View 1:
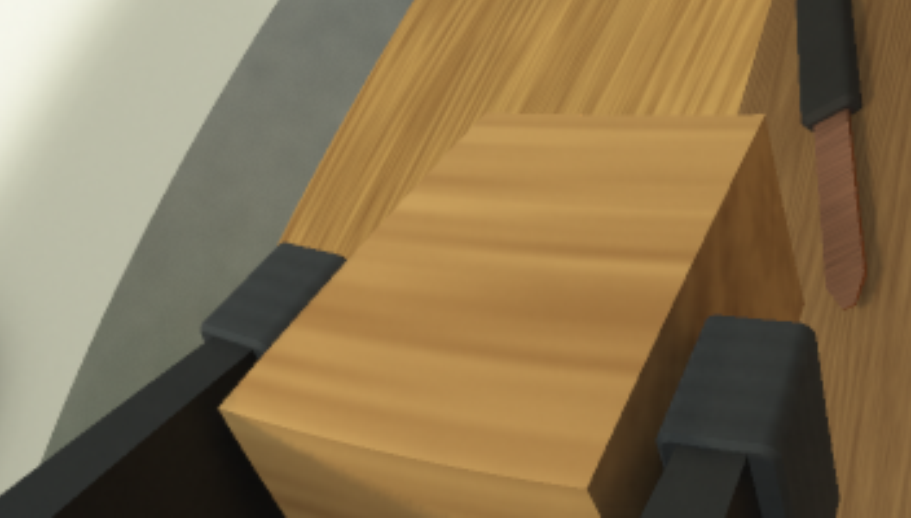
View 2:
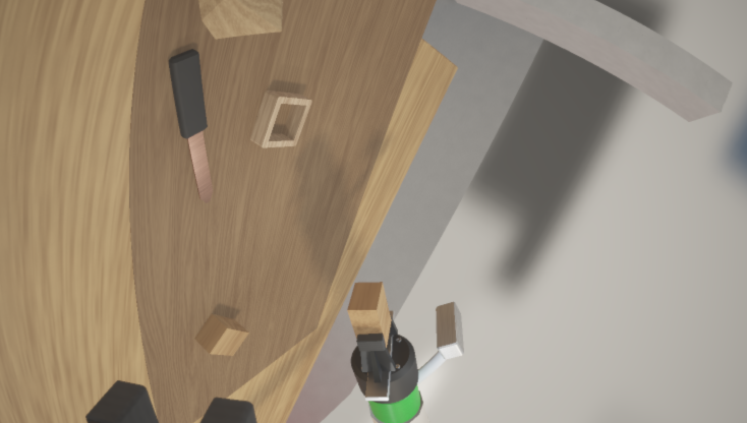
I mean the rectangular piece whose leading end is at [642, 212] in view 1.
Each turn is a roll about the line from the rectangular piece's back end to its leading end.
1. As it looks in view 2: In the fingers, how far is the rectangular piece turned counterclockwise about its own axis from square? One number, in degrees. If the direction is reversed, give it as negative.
-4
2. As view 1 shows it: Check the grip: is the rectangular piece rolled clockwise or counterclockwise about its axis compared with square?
Counterclockwise
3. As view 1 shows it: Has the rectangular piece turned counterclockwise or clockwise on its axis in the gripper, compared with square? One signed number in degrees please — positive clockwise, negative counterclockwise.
-4
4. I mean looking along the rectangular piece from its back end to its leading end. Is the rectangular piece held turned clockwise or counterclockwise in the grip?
Counterclockwise
